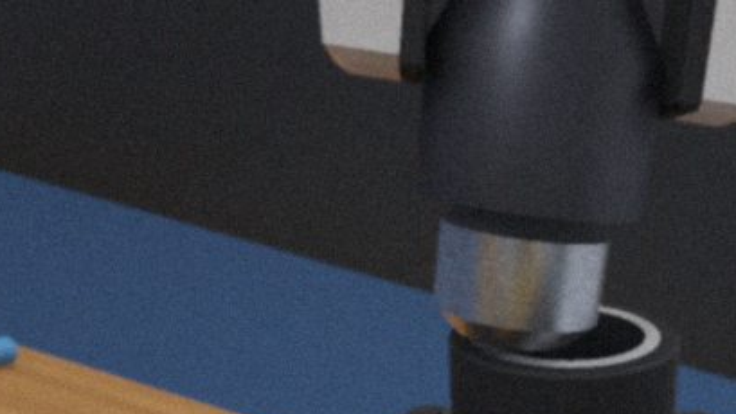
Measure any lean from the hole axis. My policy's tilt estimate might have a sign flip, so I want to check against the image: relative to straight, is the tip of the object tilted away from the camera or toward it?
The tip is tilted toward the camera.

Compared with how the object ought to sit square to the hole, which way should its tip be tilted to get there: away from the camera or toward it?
Away from the camera

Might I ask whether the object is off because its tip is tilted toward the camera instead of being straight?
Yes

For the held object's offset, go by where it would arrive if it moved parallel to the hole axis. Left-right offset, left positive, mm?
6 mm

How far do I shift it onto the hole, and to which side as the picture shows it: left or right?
6 mm to the right

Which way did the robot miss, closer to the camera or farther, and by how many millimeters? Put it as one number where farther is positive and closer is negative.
-4 mm

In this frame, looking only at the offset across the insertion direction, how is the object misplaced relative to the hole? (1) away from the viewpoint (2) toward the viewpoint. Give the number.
2

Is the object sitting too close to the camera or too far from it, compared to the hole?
Too close

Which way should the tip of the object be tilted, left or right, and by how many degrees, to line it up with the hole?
Right, 7 degrees
